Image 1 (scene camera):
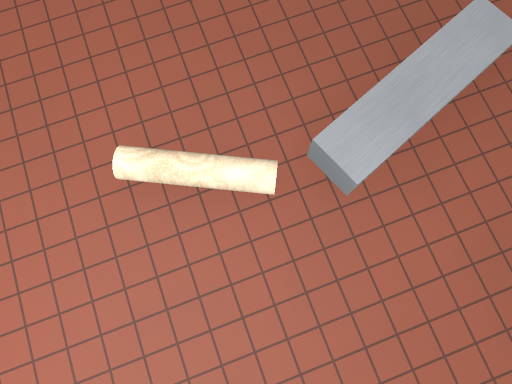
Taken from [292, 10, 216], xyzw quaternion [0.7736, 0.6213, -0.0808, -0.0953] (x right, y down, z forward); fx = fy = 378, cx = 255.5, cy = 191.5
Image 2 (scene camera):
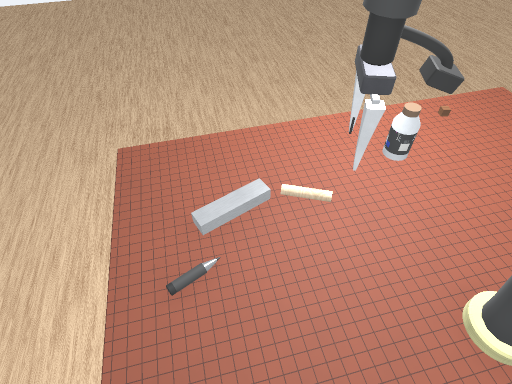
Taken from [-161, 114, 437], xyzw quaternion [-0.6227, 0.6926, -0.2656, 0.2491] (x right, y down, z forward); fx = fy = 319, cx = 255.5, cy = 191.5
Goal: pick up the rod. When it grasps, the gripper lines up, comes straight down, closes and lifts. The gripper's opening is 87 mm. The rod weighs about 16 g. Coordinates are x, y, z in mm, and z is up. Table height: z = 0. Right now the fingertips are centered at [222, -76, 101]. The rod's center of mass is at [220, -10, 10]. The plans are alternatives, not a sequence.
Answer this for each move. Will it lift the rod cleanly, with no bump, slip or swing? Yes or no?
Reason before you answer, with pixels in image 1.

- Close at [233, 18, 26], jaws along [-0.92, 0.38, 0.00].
Open fingertips: [232, 254] and [262, 98]
Their height above the table: 26 mm
Way in: clear.
Between the pads: nothing. They close 6 mm short of it.
Answer: No

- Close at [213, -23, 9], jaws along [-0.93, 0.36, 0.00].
Open fingertips: [157, 238] and [188, 96]
Their height above the table: 9 mm
Way in: clear.
The fingers overlap it by 10 mm from their tips.
Width at the pads: 19 mm
Once gripped, the pads press on it head-on.
Weight: about 16 g
Center of mass: [197, 169], 14 mm horizontally from the middle of where it's gripped
The pads can hold that.
Answer: Yes
